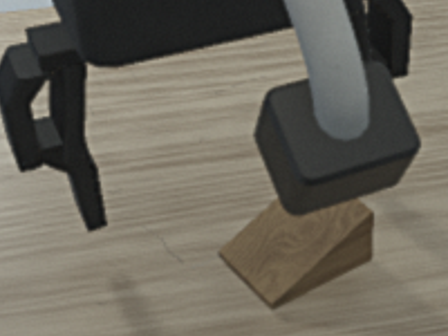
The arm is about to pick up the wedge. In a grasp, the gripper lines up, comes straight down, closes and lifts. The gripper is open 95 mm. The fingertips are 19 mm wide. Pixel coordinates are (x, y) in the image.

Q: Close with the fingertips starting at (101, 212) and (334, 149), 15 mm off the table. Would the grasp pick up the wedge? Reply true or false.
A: false
